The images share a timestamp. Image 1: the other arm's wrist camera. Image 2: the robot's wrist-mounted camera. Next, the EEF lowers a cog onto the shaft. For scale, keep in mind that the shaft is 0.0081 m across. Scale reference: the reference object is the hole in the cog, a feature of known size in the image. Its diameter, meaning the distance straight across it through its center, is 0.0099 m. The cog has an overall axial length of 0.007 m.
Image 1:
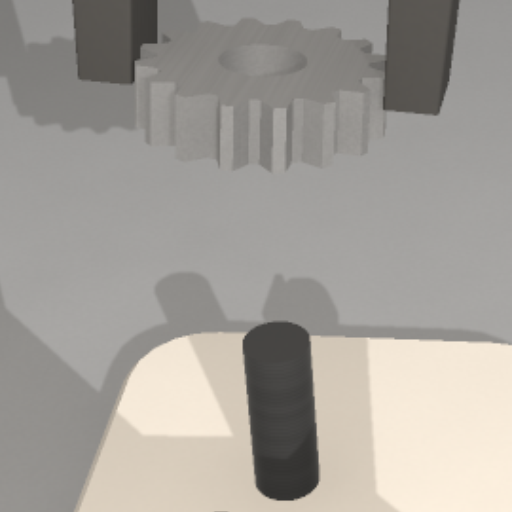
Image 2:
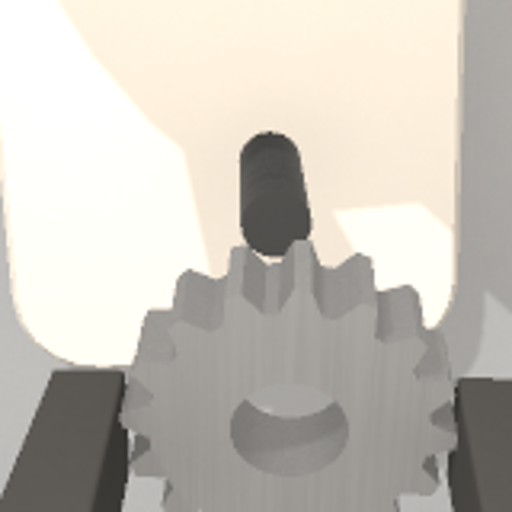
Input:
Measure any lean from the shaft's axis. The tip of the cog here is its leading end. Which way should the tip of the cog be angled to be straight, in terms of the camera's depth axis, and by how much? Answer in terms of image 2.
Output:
Away from the camera, 7.8°
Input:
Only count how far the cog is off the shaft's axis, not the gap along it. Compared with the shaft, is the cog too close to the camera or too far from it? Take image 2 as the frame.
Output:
Too far
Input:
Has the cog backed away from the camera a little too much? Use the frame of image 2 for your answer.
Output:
Yes
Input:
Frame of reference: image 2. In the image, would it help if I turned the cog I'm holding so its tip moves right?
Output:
No
